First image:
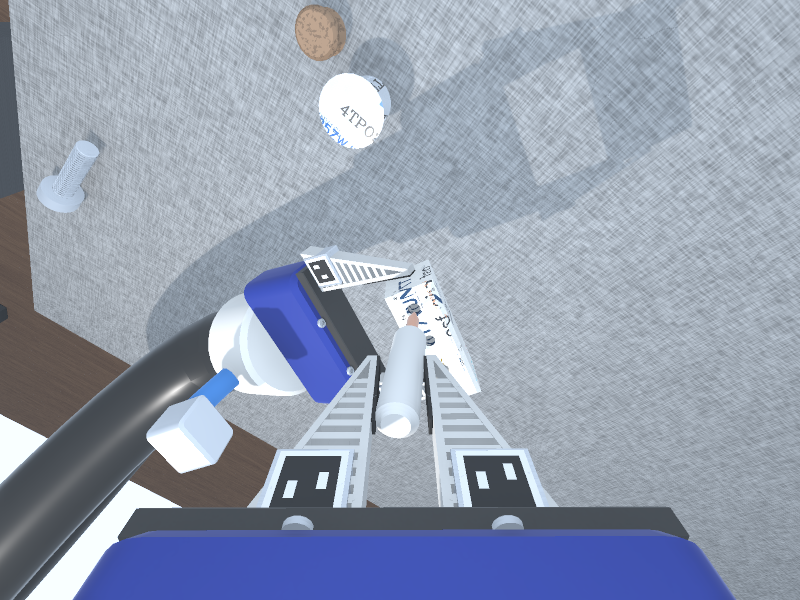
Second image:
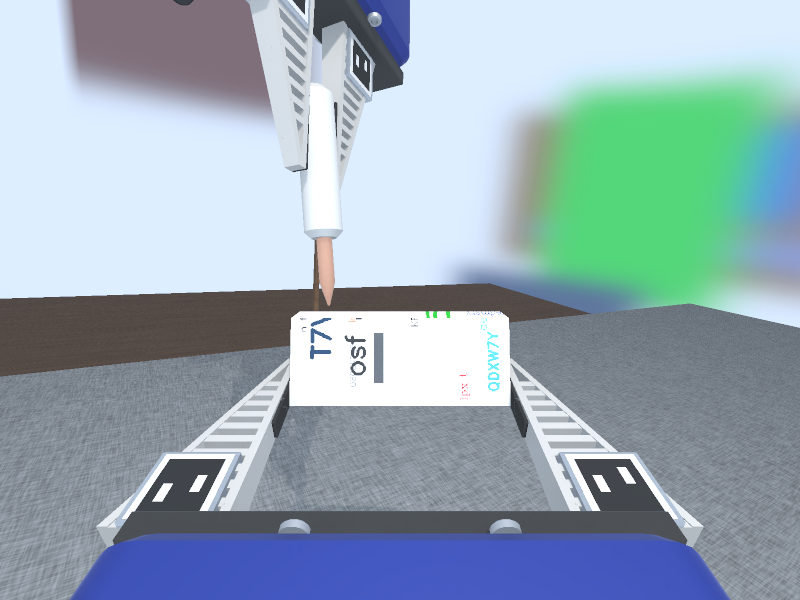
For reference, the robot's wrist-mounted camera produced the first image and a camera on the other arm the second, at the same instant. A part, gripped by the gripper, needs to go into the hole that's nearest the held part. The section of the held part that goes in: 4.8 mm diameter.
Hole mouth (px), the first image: [414, 310]
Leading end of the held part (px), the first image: [414, 312]
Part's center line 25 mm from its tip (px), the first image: [409, 343]
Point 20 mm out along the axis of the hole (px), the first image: [416, 334]
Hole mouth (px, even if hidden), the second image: [328, 312]
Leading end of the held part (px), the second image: [328, 305]
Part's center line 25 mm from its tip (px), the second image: [323, 225]
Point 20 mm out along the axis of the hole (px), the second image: [329, 248]
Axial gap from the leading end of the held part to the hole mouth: 2 mm
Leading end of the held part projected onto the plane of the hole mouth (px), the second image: [328, 312]
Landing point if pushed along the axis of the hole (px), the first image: [414, 310]
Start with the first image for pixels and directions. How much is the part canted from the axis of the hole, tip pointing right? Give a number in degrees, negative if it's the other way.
6
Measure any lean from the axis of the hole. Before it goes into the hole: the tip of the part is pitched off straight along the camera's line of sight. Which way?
Away from the lens
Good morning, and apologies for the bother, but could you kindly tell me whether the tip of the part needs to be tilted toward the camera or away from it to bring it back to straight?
Toward
